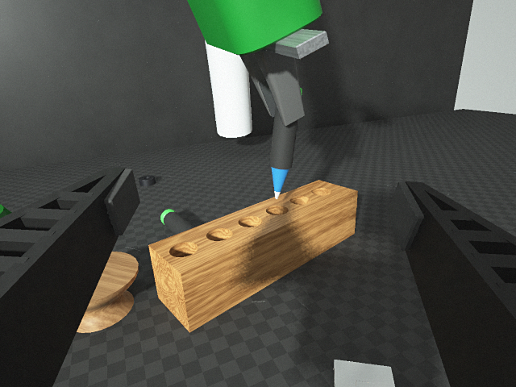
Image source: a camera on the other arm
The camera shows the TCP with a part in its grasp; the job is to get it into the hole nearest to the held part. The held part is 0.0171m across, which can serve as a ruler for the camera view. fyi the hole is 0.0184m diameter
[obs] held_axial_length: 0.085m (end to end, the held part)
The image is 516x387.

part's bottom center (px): (276, 198)
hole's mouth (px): (277, 210)
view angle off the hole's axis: 65 degrees
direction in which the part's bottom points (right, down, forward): [-0.08, 0.90, 0.43]
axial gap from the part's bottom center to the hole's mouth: 10 mm
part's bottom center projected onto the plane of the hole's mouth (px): (276, 210)
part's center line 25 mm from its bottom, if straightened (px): (276, 168)
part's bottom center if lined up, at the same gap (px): (276, 198)

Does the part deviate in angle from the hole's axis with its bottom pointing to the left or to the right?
left

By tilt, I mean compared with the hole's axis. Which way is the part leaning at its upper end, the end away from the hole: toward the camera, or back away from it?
Toward the camera

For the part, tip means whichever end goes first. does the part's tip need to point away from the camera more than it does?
no

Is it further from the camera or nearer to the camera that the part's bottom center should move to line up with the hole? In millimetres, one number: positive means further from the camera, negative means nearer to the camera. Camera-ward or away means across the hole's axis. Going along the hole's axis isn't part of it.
0
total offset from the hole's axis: 0 mm
